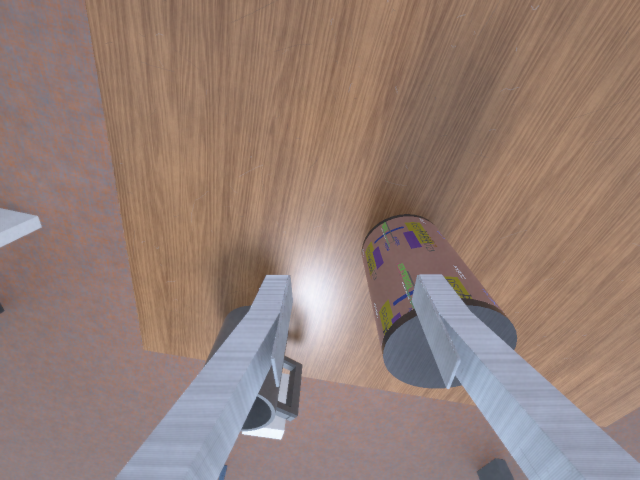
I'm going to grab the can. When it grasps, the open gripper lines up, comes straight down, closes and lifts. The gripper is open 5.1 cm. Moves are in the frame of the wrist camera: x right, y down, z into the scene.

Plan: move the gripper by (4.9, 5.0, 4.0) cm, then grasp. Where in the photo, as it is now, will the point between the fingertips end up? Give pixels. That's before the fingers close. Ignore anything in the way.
(428, 362)

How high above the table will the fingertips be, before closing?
11.4 cm

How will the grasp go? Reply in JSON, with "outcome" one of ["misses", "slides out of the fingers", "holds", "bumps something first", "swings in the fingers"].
{"outcome": "misses"}

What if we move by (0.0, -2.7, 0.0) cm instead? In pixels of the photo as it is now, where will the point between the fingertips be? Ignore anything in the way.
(352, 224)

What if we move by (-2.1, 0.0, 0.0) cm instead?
(302, 288)

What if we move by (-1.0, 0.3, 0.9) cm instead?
(328, 290)

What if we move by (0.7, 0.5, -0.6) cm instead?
(373, 304)
